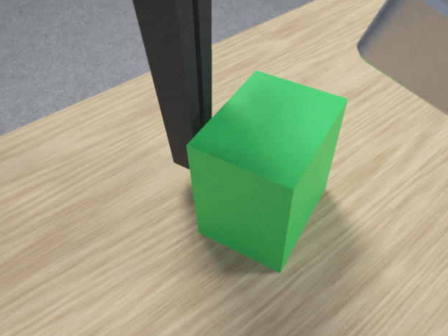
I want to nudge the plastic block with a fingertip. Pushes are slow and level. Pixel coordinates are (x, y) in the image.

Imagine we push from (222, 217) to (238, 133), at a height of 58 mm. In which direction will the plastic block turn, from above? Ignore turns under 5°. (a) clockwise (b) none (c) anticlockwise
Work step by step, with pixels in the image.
In the image, it goes mostly up.
The center of mass is at (268, 170). Projected to the push's height, it's at (270, 133).
The push's line passes left of the center of mass.
Pushing up, left of the center of mass, turns it clockwise.
Answer: a
